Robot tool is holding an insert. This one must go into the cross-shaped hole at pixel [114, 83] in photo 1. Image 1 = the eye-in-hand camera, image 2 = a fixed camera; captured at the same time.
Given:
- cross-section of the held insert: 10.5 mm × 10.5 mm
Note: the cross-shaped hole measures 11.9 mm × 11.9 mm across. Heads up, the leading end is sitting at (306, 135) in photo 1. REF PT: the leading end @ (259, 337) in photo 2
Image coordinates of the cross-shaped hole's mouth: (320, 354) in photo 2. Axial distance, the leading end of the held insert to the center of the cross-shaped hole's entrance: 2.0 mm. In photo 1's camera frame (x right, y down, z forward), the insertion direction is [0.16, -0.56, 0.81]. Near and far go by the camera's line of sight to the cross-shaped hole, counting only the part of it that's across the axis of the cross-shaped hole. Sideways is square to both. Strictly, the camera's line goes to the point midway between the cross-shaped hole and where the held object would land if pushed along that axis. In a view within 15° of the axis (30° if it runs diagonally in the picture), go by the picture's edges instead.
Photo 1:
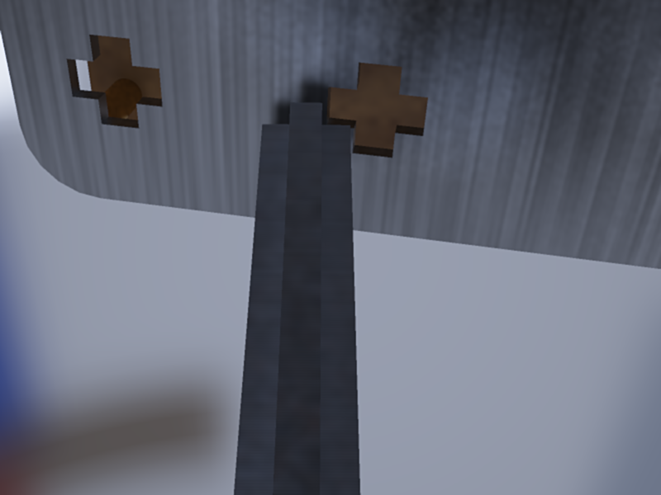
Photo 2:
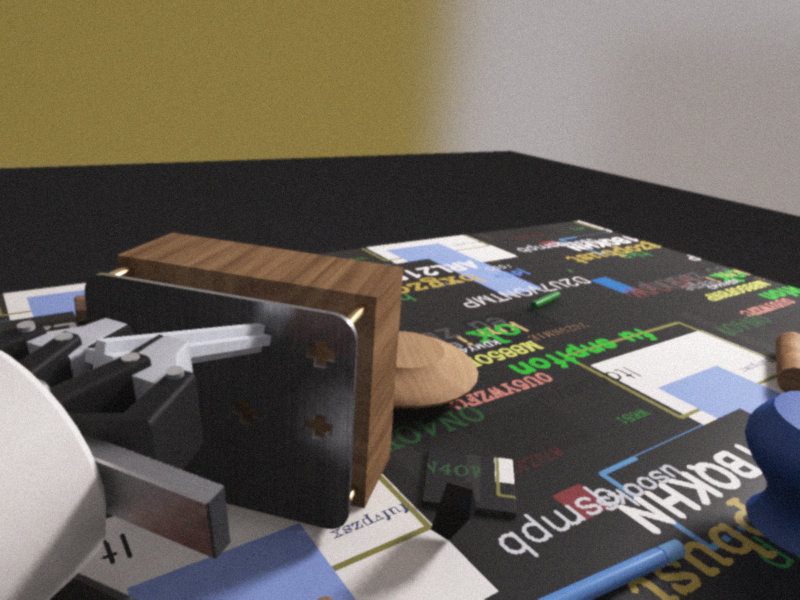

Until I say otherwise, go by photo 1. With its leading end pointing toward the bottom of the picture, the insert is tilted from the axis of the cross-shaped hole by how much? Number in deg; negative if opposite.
-17
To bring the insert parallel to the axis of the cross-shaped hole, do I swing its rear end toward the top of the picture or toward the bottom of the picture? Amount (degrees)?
17° up
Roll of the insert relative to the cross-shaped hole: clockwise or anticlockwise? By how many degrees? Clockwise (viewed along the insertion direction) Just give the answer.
0°
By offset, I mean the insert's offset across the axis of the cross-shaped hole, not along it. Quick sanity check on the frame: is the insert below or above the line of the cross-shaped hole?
Below
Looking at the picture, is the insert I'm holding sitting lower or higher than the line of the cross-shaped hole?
lower
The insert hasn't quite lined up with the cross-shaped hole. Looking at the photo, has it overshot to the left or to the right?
It has overshot to the right.
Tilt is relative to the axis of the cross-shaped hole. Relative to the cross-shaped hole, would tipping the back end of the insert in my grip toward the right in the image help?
No
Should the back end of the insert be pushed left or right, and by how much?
Left, 9°
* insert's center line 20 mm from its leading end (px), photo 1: (303, 266)
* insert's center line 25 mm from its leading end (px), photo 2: (216, 343)
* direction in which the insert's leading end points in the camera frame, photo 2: [0.39, -0.03, 0.92]
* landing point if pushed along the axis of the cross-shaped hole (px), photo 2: (261, 335)
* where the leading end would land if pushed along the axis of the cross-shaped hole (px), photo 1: (309, 129)
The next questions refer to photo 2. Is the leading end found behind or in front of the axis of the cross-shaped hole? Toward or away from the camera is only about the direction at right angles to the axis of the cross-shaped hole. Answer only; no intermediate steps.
behind
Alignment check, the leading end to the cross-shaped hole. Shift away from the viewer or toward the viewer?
toward
